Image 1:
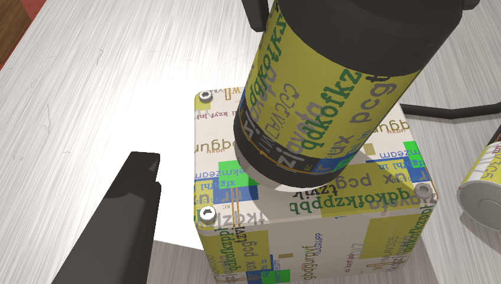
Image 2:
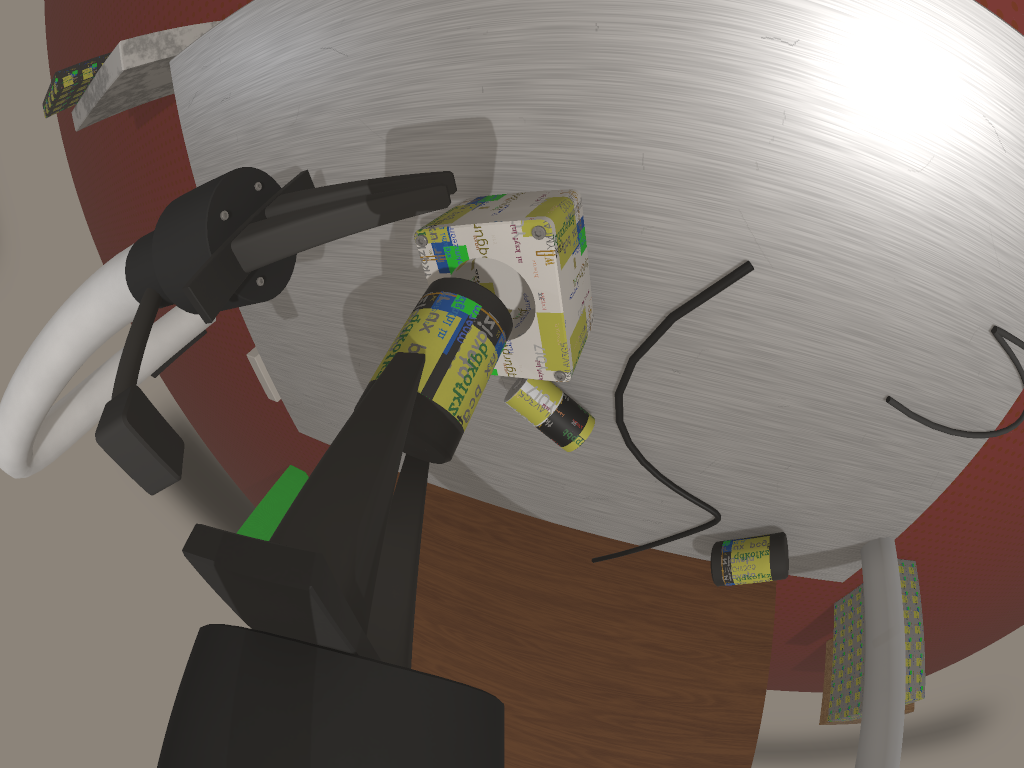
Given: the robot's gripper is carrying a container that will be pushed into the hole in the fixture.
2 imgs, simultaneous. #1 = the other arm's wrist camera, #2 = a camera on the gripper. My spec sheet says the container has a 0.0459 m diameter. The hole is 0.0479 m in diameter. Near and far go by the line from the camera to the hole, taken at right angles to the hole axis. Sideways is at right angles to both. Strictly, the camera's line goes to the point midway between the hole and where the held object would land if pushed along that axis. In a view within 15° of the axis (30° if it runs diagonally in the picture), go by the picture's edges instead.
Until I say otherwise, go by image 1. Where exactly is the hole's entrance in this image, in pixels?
(292,142)
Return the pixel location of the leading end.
(290,137)
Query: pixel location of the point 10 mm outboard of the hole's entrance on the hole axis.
(292,126)
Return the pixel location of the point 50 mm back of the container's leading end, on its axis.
(344,38)
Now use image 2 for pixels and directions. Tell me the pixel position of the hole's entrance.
(490,301)
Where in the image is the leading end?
(470,308)
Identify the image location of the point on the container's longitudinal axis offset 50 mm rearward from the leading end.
(423,394)
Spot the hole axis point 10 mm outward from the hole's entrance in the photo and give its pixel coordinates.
(481,311)
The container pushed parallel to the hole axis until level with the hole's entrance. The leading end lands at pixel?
(479,298)
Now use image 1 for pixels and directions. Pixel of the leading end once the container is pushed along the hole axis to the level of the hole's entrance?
(290,153)
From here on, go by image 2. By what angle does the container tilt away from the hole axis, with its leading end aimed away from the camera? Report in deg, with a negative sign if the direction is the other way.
-16
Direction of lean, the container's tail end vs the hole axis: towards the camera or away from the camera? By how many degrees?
away, 16 deg
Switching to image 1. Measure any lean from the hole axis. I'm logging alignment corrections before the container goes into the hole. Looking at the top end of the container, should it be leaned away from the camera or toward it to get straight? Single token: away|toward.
away
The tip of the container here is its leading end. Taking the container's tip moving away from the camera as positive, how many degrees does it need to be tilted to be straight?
-2°
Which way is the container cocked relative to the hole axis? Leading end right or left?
left
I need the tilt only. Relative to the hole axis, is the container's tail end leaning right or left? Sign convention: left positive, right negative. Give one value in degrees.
-18
